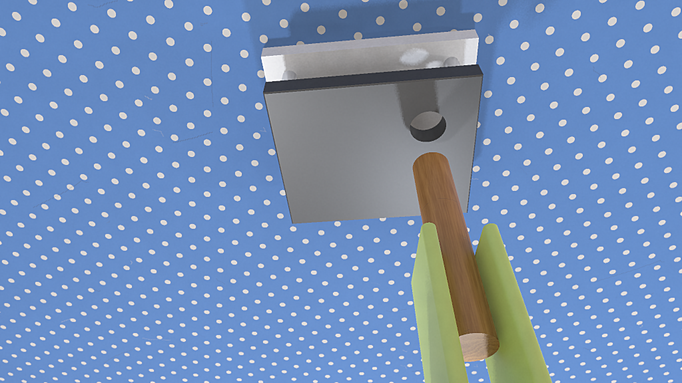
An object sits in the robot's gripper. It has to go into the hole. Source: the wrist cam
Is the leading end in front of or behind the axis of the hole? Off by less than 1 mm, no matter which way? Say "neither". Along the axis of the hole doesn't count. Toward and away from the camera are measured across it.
Behind
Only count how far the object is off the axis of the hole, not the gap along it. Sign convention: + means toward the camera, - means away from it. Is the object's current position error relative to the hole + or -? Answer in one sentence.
The error is -.
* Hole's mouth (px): (428, 127)
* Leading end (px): (430, 166)
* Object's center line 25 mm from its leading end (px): (444, 224)
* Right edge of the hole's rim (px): (446, 122)
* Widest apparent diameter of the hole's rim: 37 px
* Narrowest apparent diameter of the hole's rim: 30 px
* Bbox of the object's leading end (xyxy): [412, 152, 448, 180]
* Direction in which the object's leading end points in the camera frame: [0.00, -0.66, 0.75]
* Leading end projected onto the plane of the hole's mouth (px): (425, 144)
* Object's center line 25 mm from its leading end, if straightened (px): (444, 224)
